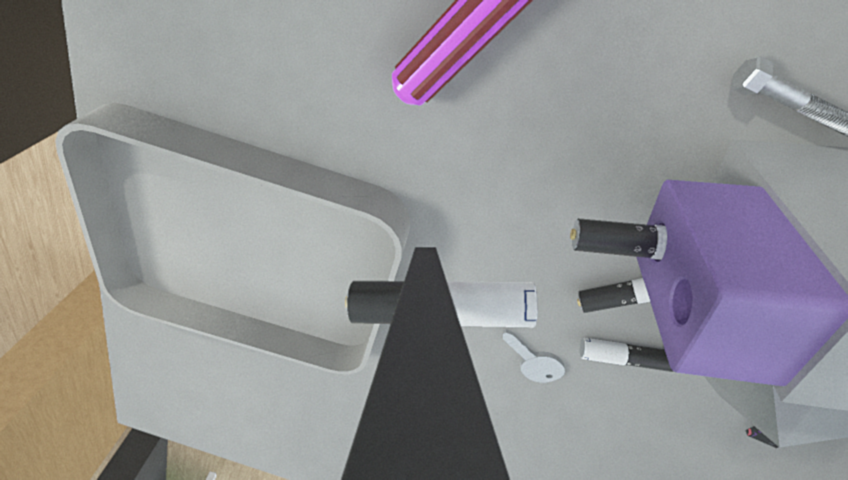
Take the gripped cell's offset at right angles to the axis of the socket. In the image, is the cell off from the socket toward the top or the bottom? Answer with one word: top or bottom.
bottom
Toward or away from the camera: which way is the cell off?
Toward the camera
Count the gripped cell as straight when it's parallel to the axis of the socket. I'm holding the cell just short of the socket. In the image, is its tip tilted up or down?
Up
